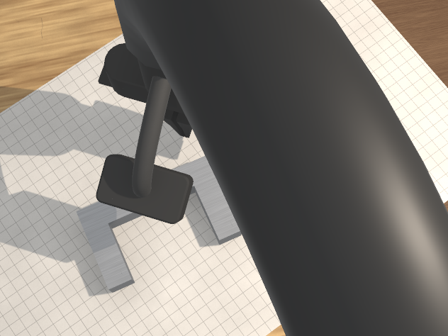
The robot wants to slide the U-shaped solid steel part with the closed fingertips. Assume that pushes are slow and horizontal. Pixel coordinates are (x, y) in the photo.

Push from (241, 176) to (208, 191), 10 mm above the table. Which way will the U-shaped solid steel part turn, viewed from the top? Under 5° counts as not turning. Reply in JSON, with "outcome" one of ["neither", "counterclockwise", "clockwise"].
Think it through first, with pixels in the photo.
In the photo, it goes mostly left.
The center of mass is at (155, 214).
The push's line passes through the center of mass.
Pushing left, through the center of mass, slides it with almost no turn.
Answer: {"outcome": "neither"}
